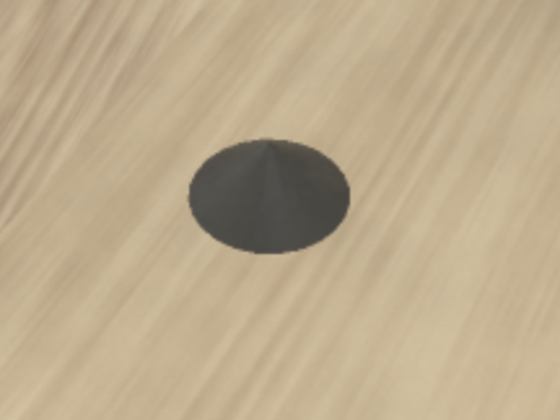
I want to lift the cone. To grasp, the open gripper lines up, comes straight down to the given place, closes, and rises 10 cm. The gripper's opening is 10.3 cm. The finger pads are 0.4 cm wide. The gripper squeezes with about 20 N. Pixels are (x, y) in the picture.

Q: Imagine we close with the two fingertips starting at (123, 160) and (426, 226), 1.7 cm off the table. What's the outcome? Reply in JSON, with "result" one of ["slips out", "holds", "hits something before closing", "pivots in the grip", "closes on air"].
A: {"result": "closes on air"}
